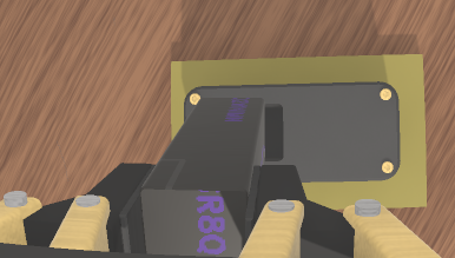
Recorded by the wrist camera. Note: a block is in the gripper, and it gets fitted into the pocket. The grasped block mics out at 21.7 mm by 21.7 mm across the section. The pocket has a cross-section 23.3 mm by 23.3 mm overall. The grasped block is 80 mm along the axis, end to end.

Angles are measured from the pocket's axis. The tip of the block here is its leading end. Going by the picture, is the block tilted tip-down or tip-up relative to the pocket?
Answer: tip-up
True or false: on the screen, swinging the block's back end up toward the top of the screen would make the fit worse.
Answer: False
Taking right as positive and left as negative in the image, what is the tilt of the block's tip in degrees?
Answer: -5°
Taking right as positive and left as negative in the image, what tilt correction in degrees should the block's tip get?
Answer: 5°
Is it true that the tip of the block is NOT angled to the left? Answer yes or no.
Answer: no
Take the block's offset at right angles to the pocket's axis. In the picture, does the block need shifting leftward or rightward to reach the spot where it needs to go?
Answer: It needs shifting rightward.
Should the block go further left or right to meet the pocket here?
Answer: right
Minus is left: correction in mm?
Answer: 1.3 mm
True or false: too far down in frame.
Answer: False
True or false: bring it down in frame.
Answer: True
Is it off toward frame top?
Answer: Yes
